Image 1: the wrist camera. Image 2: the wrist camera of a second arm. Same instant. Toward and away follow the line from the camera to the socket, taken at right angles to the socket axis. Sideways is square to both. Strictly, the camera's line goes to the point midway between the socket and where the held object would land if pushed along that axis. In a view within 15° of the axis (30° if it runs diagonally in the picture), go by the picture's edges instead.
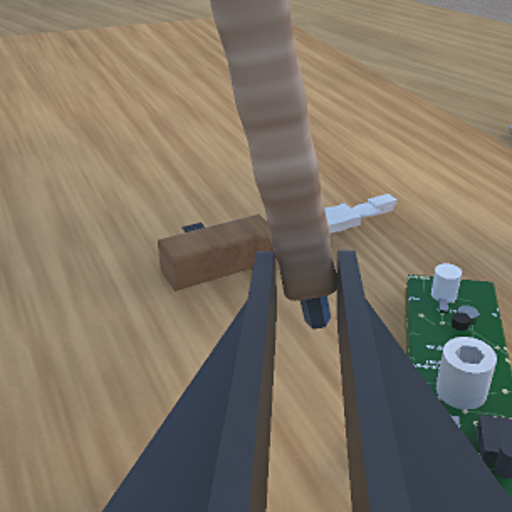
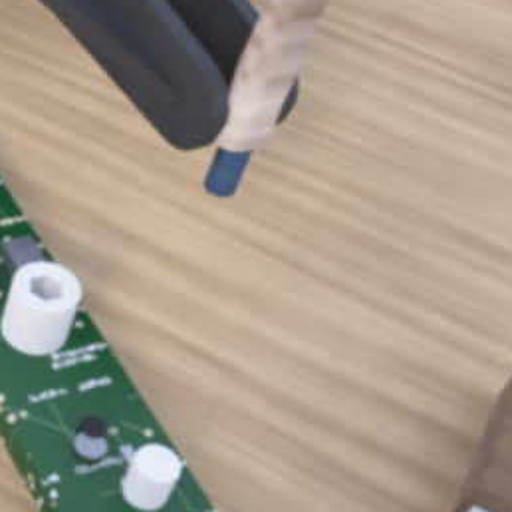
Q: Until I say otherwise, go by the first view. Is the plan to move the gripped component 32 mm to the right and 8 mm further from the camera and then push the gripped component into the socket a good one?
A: Not yet. Tilt the gripped component's back end 8.9° to the right and 10.9° further from the camera, pivoting on its bottom. Twist it 11.5° clockwise, as seen from its back end. Then make that move, and guide it straight in.
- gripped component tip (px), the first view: x=318, y=320
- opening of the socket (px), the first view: x=469, y=354
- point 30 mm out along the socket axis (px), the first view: x=497, y=235
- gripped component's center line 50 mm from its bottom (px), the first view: x=271, y=102
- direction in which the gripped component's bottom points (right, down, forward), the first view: [0.14, 0.72, 0.68]
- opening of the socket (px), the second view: x=46, y=287
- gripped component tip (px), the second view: x=217, y=190
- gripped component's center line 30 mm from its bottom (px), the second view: x=286, y=25
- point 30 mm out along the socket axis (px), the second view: x=88, y=152
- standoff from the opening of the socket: 9 mm
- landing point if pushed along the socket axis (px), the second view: x=202, y=227
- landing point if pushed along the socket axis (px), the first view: x=316, y=353
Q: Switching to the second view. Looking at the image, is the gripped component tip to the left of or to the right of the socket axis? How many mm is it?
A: right, 21 mm
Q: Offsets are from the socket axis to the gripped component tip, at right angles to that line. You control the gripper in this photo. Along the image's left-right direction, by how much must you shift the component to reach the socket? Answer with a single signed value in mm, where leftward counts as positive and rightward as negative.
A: +21 mm
